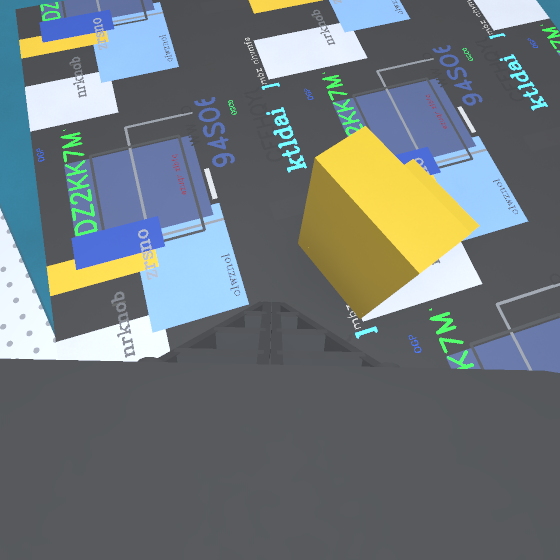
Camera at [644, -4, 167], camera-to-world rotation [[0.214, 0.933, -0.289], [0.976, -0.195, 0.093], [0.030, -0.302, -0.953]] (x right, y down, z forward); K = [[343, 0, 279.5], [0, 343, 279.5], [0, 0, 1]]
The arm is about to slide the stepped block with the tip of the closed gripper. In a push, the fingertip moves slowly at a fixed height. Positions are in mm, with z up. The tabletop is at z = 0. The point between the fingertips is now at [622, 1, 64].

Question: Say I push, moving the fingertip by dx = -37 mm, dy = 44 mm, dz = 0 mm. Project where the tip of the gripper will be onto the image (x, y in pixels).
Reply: [371, 181]

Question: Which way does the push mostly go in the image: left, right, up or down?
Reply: up

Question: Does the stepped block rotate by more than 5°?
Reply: Yes

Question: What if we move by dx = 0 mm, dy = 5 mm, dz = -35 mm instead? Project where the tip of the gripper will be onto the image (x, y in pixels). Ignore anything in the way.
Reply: [283, 325]

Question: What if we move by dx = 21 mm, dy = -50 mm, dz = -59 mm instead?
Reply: [169, 408]

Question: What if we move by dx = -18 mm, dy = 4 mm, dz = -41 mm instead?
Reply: [271, 288]
